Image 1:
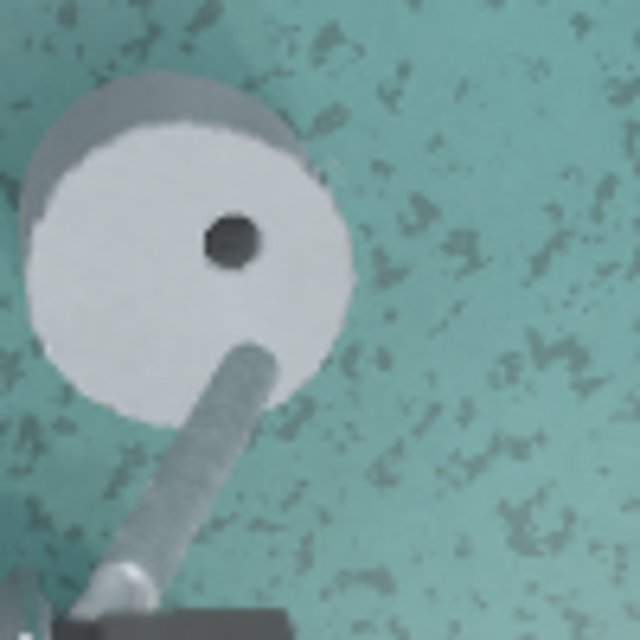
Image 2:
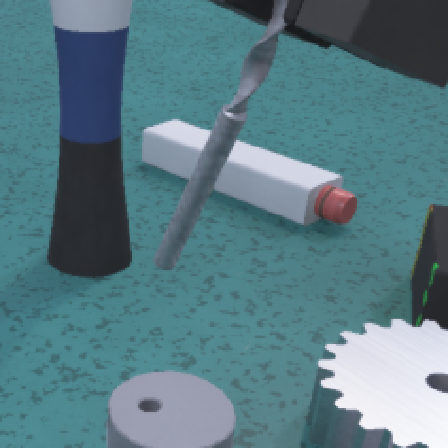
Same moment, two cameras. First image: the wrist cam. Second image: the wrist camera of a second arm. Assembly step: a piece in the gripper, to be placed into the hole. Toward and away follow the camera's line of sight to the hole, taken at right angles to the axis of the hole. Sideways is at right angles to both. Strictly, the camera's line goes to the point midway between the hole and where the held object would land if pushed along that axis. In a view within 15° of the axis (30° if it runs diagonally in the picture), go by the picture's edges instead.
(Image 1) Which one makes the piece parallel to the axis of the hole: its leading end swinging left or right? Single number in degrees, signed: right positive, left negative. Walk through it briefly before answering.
Leading end at [252, 368]
20 mm back along its center line: [160, 527]
If it were straight, that would be at [300, 496]
The difference has a component of 142.5 px left
At about 19.64 px/mm, that's 142.5 / 19.64 = 7.3 mm
Its back end leans asin(7.3 / 20) = 21° that way, so its leading end points right
So: -21
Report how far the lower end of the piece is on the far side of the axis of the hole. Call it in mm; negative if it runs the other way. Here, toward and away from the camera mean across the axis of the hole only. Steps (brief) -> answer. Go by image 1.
Image 1: leading end at [252, 368], hole at [232, 243]
Image 2: leading end at [163, 264], hole at [149, 404]
Let g be the gap along the axis, d the offset away from image 1's camera, and s the offset to the right in image 1
s ≈ -1.8 mm
In image 1 it looks 7.1 mm out along the axis: 0.29 g + 0.96 d + 0.02 s = 7.1
In image 2 it looks 21.7 mm out along the axis: 0.8 g + 0.51 d + 0.31 s = 21.7
Solving: g = 28.6 mm, d = -1.2 mm
So: -1.2
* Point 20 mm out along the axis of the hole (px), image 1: [269, 331]
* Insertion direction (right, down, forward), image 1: [-0.05, -0.44, 0.90]
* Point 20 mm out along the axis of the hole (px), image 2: [155, 306]
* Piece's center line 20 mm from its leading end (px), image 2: [213, 157]
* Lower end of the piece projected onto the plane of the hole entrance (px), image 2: [153, 411]
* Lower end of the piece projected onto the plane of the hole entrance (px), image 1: [202, 236]
